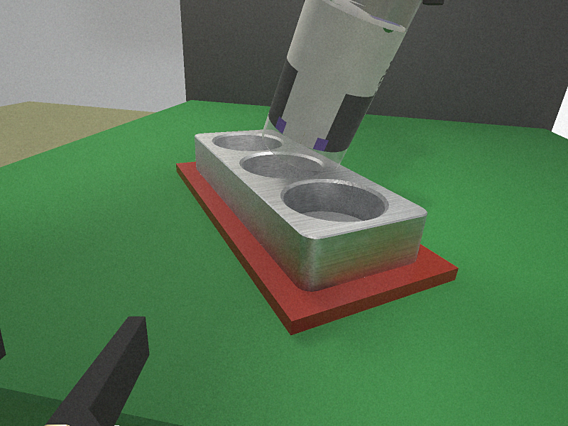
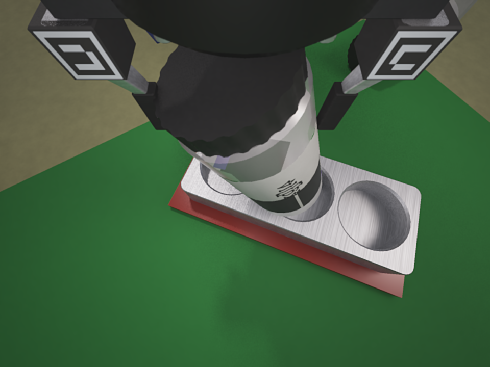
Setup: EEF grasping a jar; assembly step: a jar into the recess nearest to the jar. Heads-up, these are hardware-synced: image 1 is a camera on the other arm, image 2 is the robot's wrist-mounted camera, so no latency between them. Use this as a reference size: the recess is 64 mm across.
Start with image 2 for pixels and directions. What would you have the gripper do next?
Tilt the jar's upper end 21° to the right, pivoting on its bottom. Move the jar 16.8 mm to the right and 0.8 mm toward the top of the picture. Then guide it straight in.
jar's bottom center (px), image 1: [301, 148]
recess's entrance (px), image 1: [282, 163]
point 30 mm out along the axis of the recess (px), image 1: [284, 125]
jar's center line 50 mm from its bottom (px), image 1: [327, 85]
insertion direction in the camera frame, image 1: [-0.05, 0.90, 0.43]
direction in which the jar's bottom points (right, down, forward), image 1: [-0.32, 0.73, 0.60]
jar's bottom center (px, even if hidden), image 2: [286, 183]
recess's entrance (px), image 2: [300, 187]
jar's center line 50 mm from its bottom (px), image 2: [273, 161]
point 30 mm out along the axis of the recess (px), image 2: [308, 176]
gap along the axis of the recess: 15.8 mm
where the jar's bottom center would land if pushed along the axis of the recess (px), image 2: [283, 188]
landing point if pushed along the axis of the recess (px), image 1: [299, 168]
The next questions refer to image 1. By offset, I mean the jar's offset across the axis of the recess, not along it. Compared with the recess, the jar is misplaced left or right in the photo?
Right
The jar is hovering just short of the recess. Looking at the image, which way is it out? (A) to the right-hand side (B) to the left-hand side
A
